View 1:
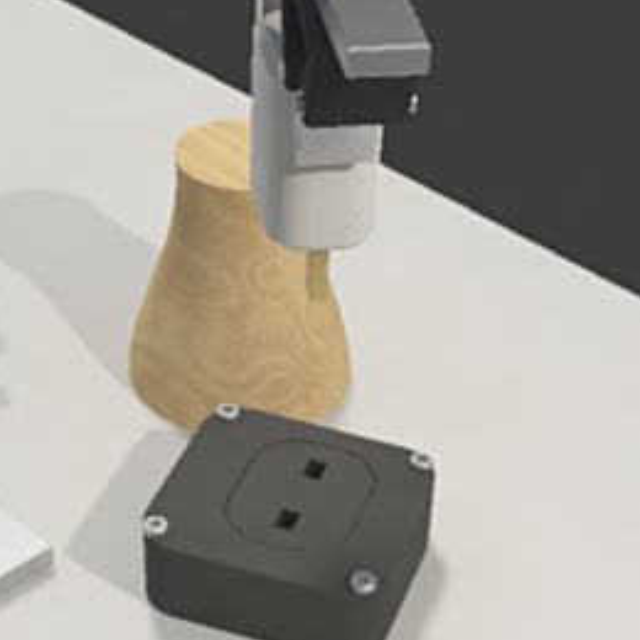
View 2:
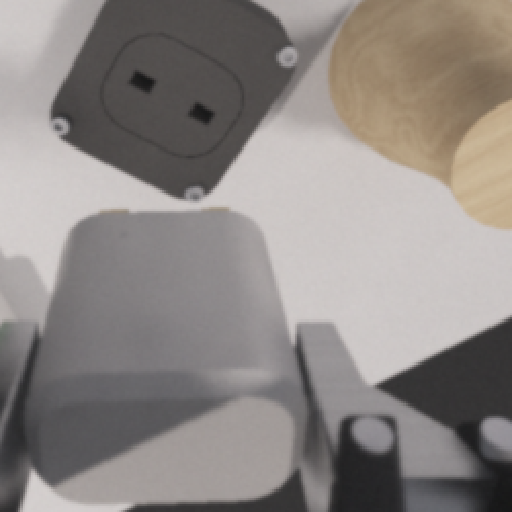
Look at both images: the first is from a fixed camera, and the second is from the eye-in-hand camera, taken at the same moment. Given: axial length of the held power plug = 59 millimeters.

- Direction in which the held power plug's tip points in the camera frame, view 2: [-0.03, -0.45, 0.89]
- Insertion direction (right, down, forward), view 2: [0.01, -0.43, 0.90]
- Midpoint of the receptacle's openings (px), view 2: (172, 98)
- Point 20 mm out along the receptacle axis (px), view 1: (303, 436)
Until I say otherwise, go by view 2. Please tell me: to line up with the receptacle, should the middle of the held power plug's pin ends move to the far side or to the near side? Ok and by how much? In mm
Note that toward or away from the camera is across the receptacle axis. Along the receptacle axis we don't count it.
0.4 mm to the far side
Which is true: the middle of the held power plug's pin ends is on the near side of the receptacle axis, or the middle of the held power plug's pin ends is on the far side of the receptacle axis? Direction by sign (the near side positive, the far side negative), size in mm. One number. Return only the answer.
0.4
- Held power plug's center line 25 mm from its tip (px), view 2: (165, 289)
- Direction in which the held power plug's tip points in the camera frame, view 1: [-0.09, 0.75, 0.65]
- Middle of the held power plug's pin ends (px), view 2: (164, 214)
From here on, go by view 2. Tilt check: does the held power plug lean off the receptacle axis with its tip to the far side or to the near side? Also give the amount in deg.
1° to the near side
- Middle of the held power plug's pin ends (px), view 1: (307, 271)
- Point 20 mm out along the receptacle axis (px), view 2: (170, 122)
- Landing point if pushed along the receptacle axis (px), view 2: (172, 97)
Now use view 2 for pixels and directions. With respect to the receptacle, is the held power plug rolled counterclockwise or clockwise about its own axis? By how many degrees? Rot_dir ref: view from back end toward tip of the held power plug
30° counterclockwise
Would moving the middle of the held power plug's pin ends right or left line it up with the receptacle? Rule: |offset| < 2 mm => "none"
none
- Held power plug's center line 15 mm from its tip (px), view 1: (310, 216)
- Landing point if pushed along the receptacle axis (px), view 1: (299, 493)
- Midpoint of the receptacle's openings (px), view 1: (301, 493)
